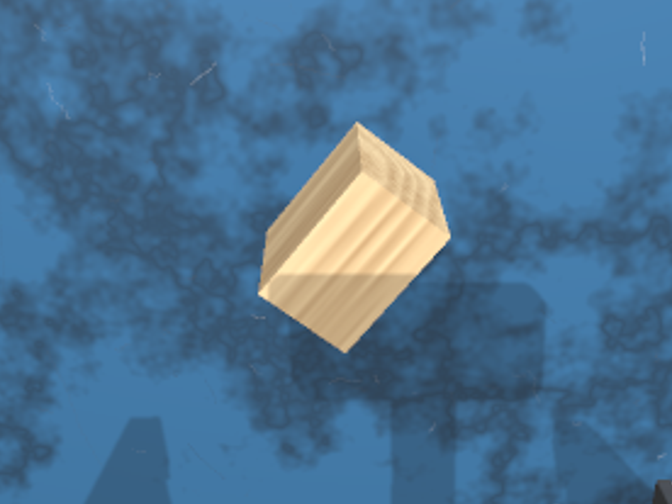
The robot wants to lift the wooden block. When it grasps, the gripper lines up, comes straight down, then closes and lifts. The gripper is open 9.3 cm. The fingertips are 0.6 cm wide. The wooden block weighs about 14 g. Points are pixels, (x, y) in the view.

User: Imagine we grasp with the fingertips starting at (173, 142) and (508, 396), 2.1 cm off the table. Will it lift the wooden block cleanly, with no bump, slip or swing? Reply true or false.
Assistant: true
